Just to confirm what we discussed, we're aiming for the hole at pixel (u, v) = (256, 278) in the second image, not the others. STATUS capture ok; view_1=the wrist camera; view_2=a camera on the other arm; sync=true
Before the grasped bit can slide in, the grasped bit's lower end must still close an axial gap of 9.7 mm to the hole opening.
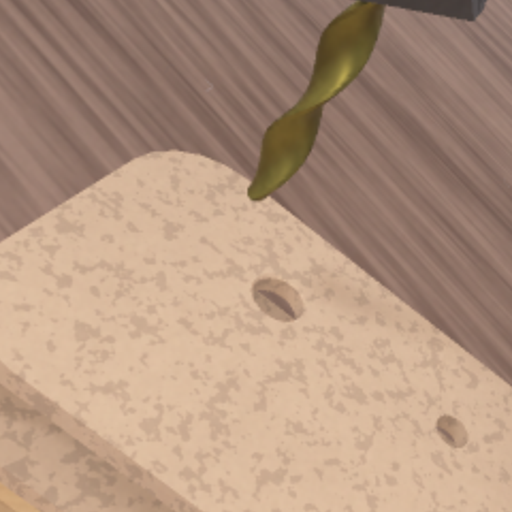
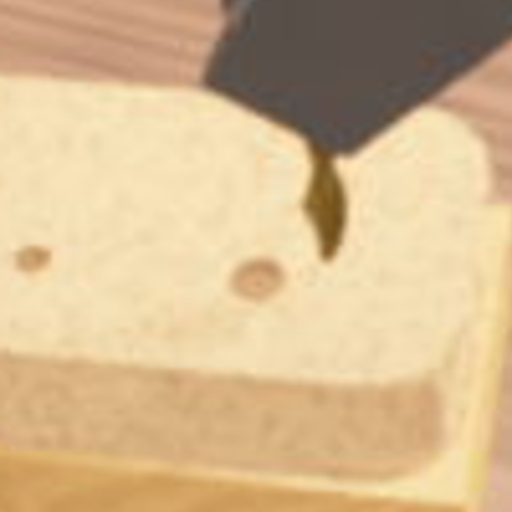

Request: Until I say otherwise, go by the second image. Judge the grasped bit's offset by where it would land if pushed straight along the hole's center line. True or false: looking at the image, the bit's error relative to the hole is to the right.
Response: True
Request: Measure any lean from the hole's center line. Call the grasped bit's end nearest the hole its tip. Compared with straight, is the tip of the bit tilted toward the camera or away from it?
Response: The tip is tilted 5° away from the camera.
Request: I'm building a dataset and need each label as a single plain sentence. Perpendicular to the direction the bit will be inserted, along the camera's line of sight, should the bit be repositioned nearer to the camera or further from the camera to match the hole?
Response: It should be repositioned further from the camera.
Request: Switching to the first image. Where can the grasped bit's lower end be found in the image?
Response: x=259, y=190
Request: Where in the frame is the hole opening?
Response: x=279, y=297
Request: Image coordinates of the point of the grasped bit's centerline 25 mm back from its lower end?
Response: x=360, y=21
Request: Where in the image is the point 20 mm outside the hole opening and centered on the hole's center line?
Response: x=351, y=190
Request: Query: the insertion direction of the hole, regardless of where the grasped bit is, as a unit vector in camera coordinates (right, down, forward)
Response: [-0.53, 0.58, 0.62]
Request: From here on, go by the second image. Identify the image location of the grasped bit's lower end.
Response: x=327, y=245
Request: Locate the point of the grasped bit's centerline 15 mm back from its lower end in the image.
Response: x=320, y=162
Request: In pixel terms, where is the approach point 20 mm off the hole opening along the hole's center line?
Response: x=244, y=161
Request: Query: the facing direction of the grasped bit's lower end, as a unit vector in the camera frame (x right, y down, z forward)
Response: [0.09, 0.59, 0.80]
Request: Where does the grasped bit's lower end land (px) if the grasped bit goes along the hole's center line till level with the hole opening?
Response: x=331, y=301
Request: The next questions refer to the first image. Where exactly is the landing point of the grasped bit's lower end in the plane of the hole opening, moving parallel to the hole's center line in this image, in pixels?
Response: x=229, y=241
